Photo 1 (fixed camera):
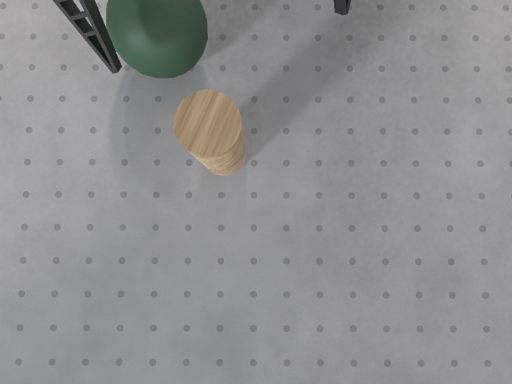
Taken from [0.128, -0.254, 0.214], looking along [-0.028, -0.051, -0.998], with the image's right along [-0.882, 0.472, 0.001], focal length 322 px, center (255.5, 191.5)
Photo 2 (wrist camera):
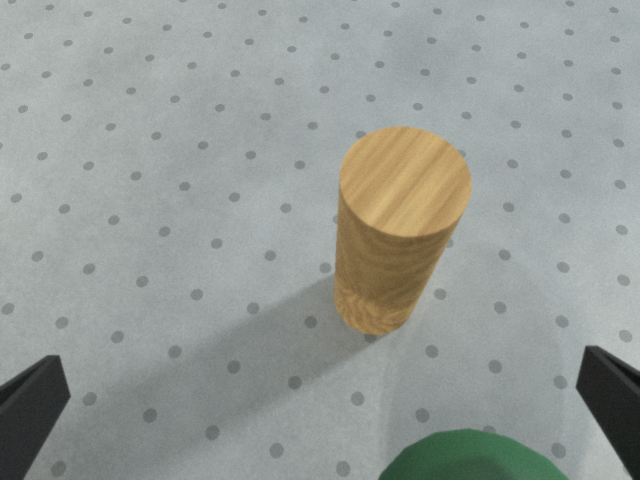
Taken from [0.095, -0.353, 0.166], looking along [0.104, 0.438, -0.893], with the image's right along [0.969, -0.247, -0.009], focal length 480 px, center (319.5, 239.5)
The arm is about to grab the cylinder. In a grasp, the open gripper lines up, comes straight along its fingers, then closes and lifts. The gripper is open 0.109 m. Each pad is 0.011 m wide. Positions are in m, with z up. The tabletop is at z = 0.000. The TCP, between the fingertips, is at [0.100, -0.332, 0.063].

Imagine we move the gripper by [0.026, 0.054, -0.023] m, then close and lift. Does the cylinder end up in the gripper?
Yes
